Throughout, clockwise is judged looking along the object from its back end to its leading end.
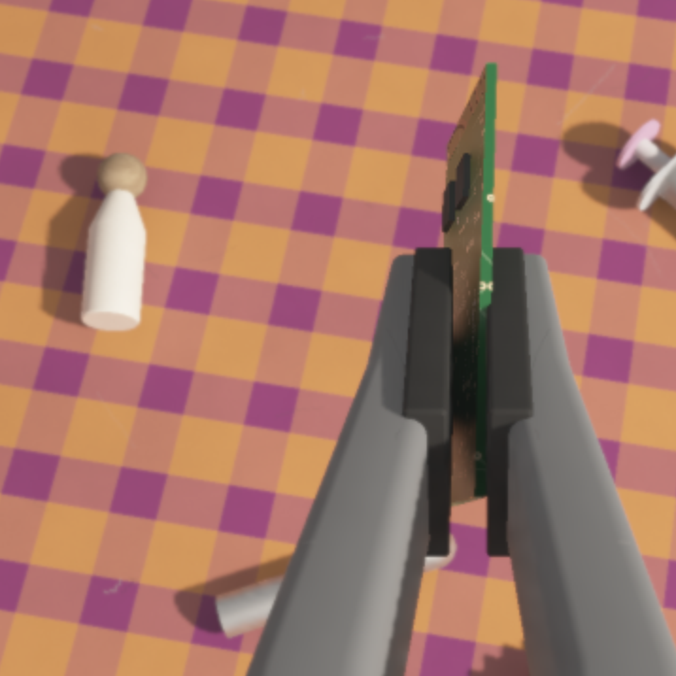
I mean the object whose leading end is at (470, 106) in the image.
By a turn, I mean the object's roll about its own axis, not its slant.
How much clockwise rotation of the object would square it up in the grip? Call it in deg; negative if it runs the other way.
-10
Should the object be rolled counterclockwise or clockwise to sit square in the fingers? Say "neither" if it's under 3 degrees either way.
Counterclockwise
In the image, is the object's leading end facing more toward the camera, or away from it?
Away
